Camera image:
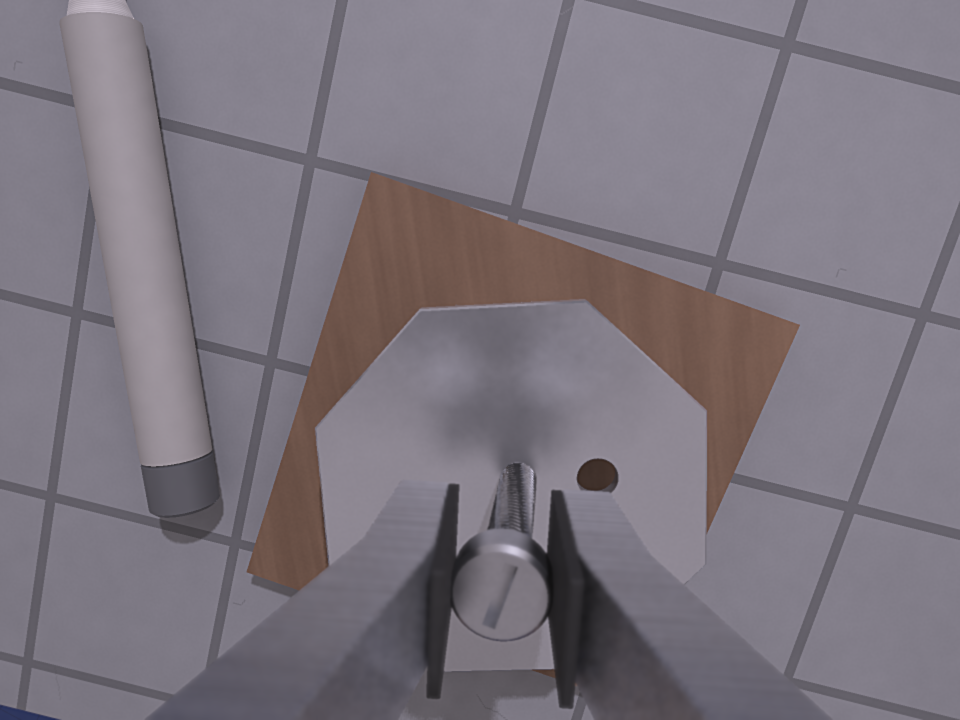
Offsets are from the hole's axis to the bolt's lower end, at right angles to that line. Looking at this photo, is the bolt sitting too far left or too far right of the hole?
It's sitting too far left.

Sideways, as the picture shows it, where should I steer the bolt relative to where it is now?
Further right

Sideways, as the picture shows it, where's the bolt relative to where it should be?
Too far left

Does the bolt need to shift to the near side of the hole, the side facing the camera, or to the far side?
far

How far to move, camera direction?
4.8 mm away from the camera.

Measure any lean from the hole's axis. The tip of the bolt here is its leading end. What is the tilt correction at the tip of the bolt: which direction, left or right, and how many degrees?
Left, 5°
